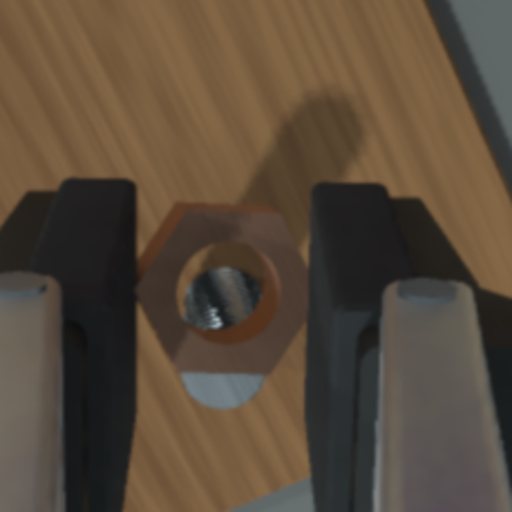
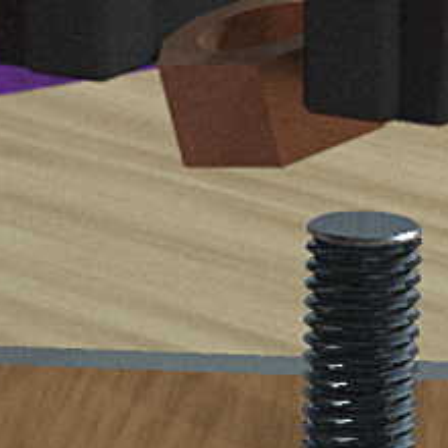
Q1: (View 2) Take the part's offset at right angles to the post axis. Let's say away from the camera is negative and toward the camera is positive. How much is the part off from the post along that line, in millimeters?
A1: +13.6 mm
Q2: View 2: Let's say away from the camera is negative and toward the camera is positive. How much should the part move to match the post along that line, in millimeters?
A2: -13.6 mm
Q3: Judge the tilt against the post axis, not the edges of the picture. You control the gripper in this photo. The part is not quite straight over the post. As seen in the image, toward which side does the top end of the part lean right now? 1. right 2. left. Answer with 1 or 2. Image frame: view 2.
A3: 2
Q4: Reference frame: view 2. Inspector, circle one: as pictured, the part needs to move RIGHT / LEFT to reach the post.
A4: Right
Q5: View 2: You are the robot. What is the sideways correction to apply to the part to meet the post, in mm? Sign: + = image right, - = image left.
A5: +6.4 mm
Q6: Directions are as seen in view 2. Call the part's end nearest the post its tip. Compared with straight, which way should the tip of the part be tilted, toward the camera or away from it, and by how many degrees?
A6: Toward the camera, 6°
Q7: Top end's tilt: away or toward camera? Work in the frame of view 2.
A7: toward
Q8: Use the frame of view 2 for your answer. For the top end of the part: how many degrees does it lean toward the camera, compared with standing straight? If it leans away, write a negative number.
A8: +6°
